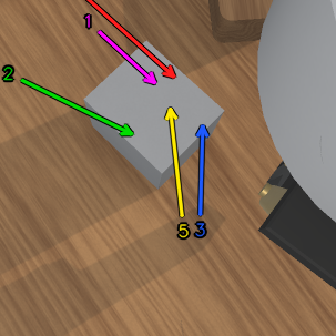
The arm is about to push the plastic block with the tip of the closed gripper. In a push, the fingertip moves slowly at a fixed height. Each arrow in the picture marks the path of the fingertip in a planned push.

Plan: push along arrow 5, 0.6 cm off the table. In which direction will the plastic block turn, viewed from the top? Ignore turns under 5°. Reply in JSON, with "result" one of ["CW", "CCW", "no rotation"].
{"result": "CCW"}
